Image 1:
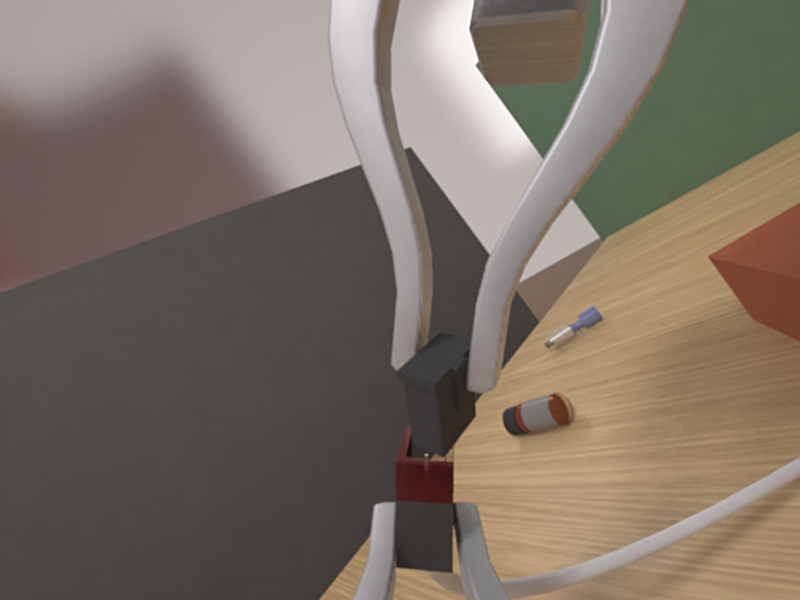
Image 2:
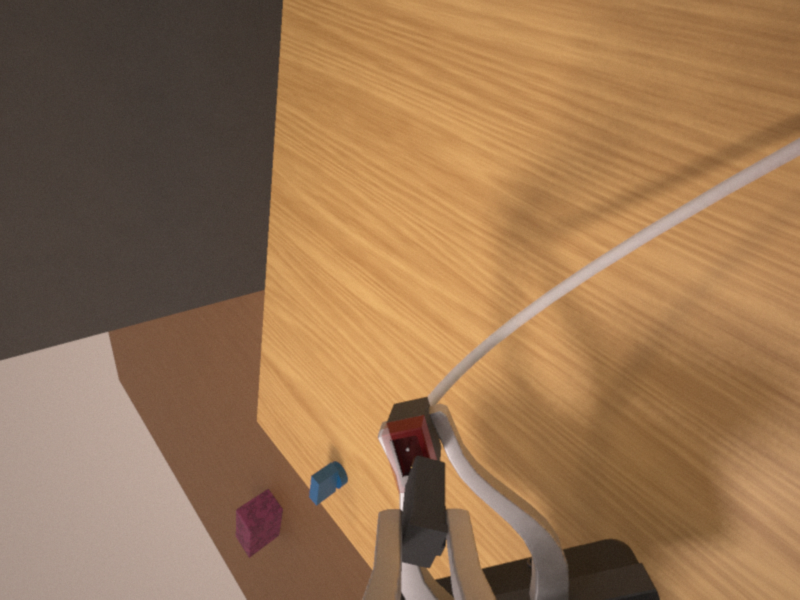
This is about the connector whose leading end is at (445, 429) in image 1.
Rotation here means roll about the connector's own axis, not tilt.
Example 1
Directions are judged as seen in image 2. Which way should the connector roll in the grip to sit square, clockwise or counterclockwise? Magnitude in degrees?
counterclockwise, 14°
